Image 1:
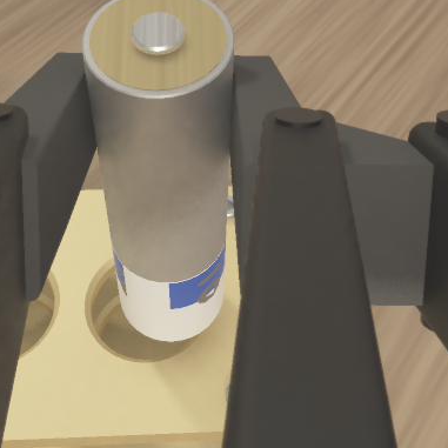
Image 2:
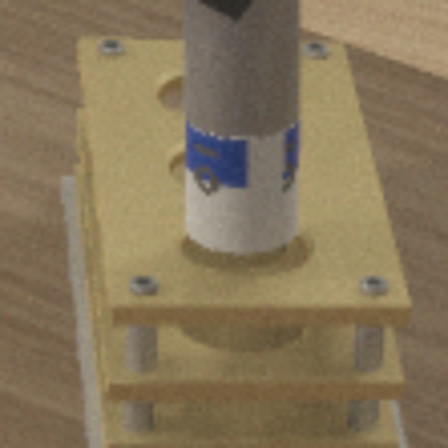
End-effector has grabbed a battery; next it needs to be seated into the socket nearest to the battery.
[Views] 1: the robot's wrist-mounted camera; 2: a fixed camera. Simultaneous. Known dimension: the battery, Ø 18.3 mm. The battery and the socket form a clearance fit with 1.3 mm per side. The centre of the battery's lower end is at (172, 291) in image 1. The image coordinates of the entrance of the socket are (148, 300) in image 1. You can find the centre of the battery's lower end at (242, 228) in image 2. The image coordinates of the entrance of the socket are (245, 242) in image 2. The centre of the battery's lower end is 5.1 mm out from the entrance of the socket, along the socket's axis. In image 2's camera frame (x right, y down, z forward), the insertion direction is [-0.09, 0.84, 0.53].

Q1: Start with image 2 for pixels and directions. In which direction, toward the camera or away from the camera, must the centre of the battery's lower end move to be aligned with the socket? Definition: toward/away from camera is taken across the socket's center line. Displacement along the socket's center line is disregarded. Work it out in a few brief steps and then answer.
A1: Image 2: leading end at (242, 228), socket at (245, 242)
Image 1: leading end at (172, 291), socket at (148, 300)
Let g be the gap along the axis, d the offset away from image 2's camera, and s the offset to the right in image 2
s ≈ -0.6 mm
In image 2 it looks 2.3 mm out along the axis: 0.88 g + 0.48 d = 2.3
In image 1 it looks 4.3 mm across the axis (right is positive): -0.98 d + 0.2 s = 4.3
Solving: g = 5.1 mm, d = -4.5 mm
So: away
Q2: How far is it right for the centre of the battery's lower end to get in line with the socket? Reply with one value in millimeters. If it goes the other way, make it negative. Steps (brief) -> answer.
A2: Leading end at (242, 228), socket at (245, 242)
Gap along the axis ≈ 5.1 mm
Pushed straight in, it lands at (240, 255)
Its miss has a component of 3.9 px left
Scale that way ≈ 6.15 px/mm
Offset = 3.9 / 6.15 = 0.6 mm
So: 0.6
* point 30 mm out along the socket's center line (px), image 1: (141, 203)
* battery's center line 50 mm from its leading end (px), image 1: (162, 115)
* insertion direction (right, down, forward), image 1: [-0.02, 0.74, 0.68]
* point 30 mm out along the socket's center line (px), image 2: (254, 79)
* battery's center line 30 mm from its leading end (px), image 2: (242, 62)
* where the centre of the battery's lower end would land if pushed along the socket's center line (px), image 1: (172, 306)
